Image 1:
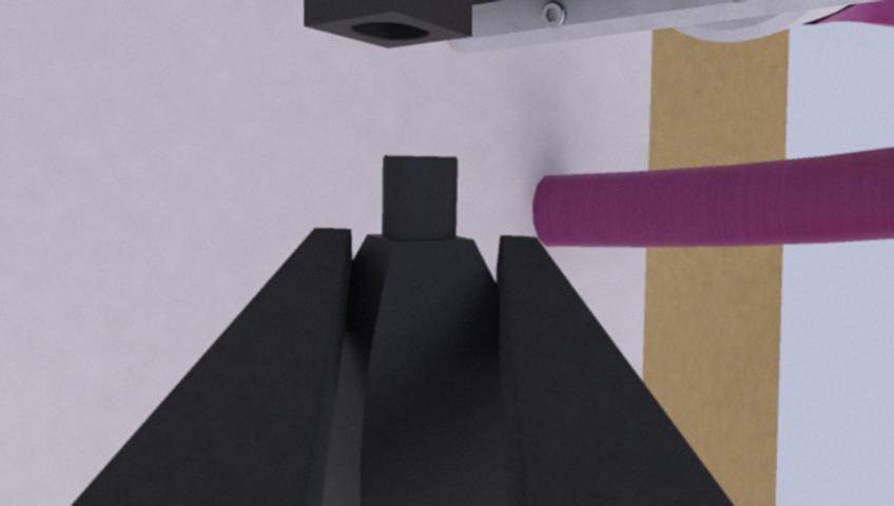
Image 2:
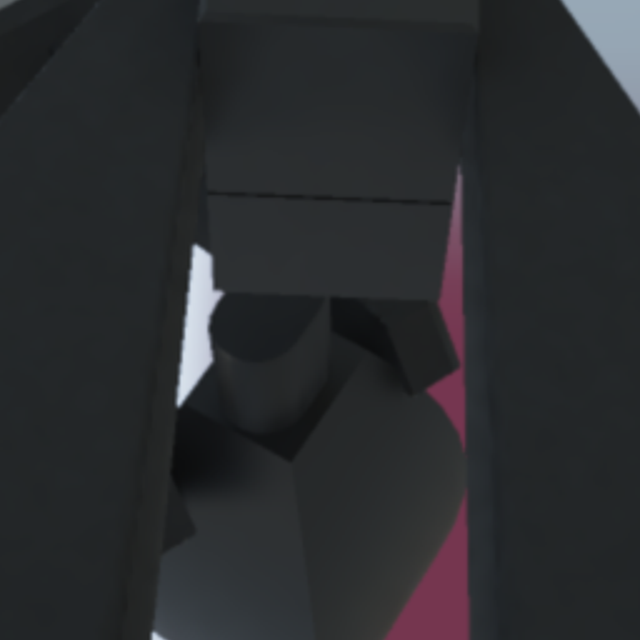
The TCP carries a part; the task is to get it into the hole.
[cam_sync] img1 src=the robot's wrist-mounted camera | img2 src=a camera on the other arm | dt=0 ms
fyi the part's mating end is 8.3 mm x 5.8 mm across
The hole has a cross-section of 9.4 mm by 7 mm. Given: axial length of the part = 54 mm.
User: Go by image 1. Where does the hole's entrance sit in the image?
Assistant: (390, 31)
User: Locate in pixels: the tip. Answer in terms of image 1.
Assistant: (420, 155)
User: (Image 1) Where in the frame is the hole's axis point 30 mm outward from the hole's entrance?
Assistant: (392, 309)
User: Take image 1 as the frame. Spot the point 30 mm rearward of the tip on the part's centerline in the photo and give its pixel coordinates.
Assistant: (416, 428)
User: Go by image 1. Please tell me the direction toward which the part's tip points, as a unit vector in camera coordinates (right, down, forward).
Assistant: [0.02, -0.99, -0.12]
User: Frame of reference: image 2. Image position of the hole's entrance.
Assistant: (331, 179)
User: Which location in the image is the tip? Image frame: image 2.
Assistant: (268, 305)
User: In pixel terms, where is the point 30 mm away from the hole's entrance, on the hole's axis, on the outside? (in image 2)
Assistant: (321, 416)
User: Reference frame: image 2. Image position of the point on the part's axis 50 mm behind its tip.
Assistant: (303, 628)
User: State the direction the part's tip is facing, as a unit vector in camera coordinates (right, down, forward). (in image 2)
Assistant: [-0.01, -0.60, -0.80]
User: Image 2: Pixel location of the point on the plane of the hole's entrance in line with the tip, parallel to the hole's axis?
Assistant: (267, 187)
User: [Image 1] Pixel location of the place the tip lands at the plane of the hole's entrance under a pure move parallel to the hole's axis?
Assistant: (420, 29)
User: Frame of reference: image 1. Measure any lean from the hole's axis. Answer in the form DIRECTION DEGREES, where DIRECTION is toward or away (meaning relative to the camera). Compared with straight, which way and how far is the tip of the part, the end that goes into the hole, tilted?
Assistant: toward 4
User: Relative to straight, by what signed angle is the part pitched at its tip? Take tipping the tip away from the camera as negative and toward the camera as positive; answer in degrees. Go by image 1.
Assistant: +4°
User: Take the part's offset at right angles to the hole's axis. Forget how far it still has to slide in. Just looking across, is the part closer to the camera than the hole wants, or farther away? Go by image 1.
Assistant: closer
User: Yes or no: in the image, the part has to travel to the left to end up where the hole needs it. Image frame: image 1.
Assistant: Yes
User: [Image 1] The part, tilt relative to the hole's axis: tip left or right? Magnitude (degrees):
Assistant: Right, 1°
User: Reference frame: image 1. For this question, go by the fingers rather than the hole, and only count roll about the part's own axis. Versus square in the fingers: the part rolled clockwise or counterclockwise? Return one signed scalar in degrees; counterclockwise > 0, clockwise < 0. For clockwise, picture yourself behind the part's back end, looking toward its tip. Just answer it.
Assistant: -25
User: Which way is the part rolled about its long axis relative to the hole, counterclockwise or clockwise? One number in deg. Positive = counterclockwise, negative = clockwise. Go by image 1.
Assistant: 30
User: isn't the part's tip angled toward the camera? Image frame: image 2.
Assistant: no
